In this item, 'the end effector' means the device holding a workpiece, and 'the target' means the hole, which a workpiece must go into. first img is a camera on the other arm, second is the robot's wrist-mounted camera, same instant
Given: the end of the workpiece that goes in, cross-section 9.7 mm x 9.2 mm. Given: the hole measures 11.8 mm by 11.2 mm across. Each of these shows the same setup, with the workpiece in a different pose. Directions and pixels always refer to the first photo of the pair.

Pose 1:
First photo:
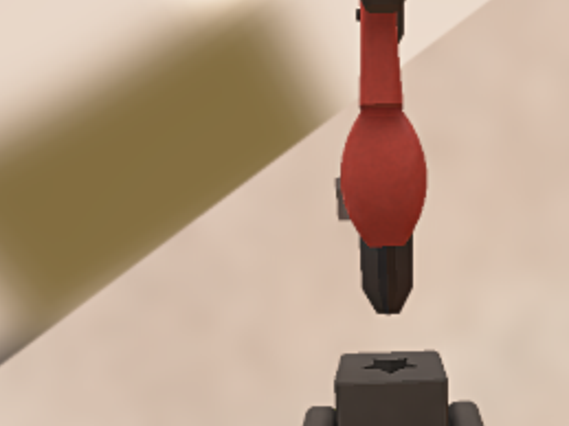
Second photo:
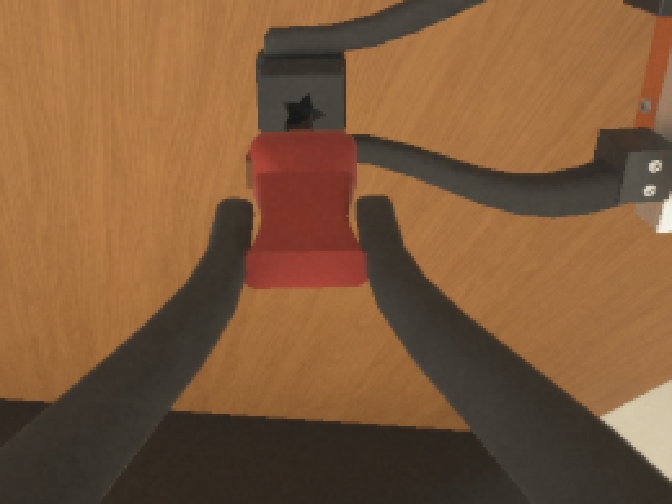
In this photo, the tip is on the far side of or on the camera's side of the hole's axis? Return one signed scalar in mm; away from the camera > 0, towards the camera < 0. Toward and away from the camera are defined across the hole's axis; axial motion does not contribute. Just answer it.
0.0
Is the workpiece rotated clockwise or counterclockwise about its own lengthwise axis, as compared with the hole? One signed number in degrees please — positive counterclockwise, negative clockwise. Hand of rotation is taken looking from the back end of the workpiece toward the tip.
0.0
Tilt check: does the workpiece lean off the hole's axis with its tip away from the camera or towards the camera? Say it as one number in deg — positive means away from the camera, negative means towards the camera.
0.0

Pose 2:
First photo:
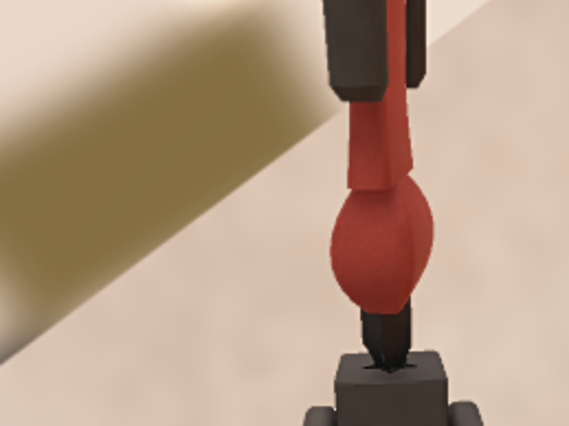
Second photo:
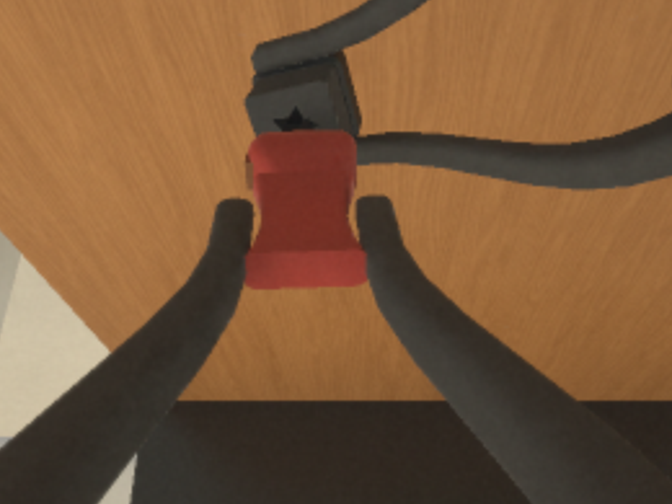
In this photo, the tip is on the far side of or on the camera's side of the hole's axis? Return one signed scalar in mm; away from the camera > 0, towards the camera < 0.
-1.9
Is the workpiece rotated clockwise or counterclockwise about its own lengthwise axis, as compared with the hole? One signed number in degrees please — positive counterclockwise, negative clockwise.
-14.3
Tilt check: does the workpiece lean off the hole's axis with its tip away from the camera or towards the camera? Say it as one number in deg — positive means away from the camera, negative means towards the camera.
10.7

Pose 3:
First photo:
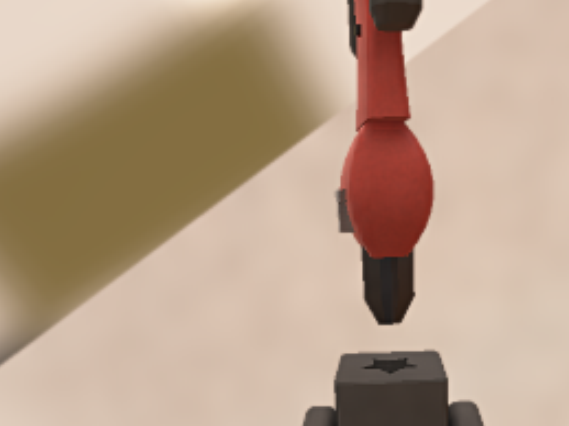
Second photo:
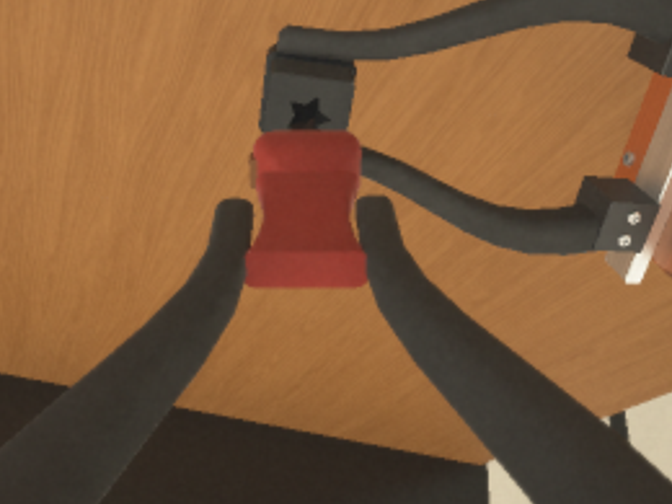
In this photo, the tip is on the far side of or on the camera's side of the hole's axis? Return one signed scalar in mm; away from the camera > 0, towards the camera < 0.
0.0
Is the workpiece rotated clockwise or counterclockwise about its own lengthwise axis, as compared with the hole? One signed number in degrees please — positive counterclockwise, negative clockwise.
8.9
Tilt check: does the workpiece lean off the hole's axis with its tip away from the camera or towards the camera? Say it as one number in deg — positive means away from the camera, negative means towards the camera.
-1.2

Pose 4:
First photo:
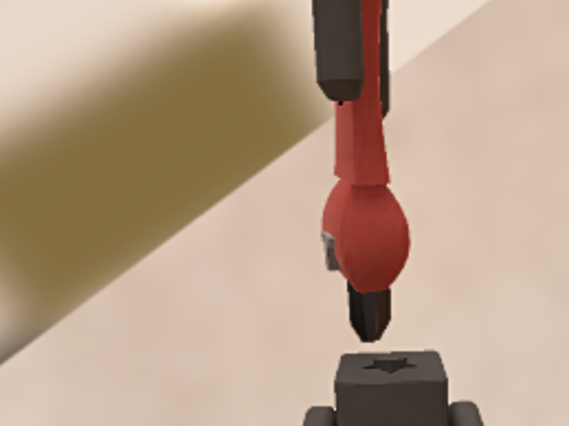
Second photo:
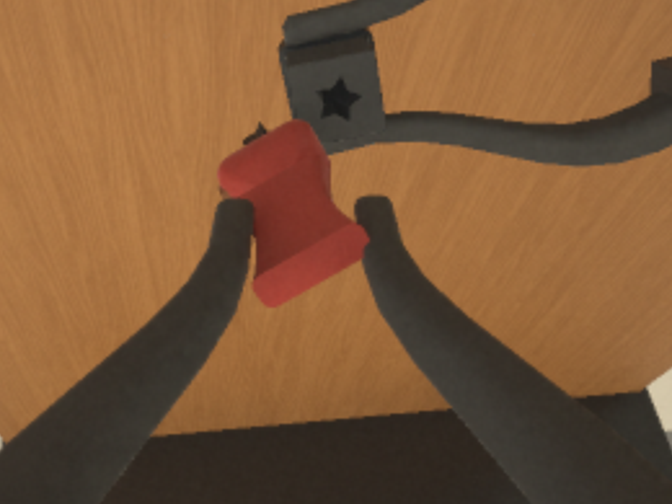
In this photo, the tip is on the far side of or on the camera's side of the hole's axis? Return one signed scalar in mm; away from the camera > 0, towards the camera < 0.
20.3
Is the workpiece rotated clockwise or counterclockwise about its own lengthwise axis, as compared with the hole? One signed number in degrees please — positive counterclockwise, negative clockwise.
17.0
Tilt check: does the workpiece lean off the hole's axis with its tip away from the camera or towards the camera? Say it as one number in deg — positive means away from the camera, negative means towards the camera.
7.6

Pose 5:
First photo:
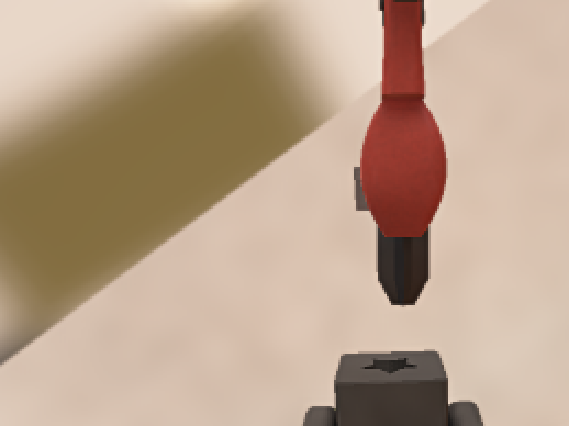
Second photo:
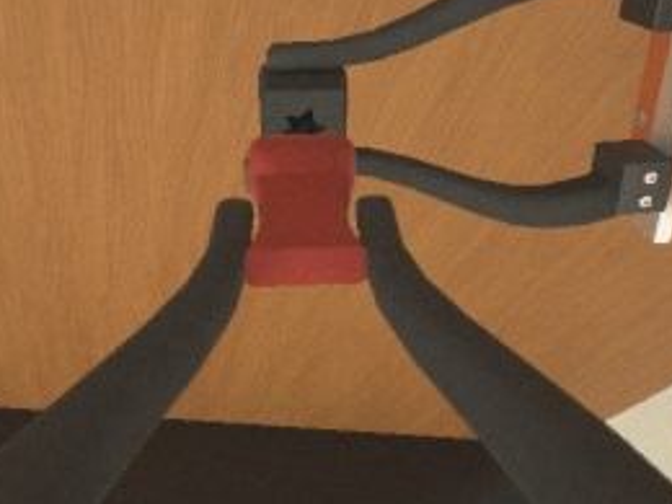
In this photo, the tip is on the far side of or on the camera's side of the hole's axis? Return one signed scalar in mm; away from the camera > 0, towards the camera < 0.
1.1
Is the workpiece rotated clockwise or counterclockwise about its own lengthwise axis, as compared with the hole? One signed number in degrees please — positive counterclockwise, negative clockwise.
0.0
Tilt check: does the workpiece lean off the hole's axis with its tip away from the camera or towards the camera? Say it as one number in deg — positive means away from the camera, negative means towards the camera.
0.3
